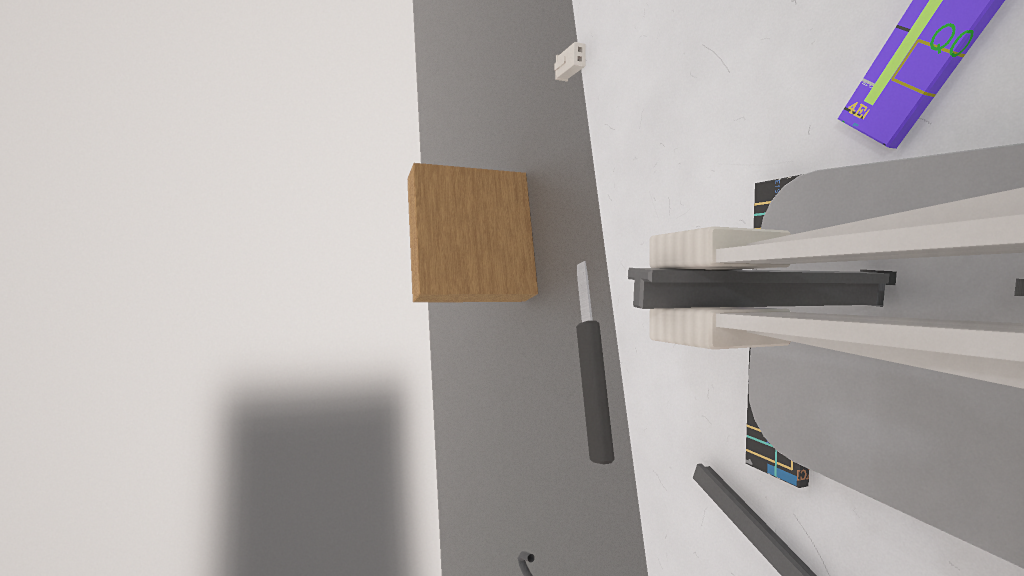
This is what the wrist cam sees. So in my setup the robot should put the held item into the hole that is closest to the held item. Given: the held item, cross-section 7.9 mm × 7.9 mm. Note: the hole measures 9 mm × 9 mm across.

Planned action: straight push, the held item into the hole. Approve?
Yes. It's lined up and straight, so slide it straight in.
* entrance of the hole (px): (876, 288)
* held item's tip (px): (873, 288)
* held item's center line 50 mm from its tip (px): (716, 288)
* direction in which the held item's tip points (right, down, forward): [0.93, 0.00, 0.37]
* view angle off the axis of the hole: 33°
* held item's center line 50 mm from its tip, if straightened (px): (715, 287)
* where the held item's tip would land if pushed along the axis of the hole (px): (876, 288)
